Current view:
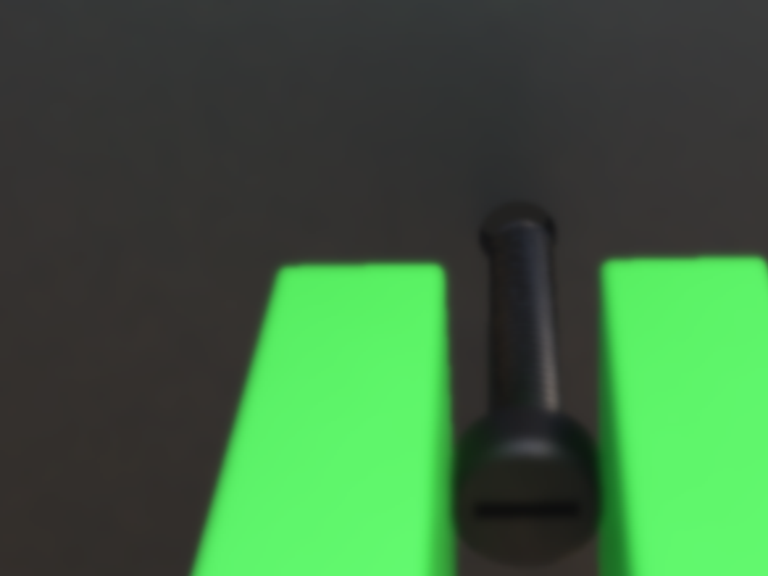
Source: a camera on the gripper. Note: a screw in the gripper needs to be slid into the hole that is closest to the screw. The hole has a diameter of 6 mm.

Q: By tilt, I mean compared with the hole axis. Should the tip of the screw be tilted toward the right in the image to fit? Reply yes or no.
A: no
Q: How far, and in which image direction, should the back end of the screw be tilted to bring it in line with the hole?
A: 4° to the right
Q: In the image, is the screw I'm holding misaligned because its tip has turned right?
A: Yes
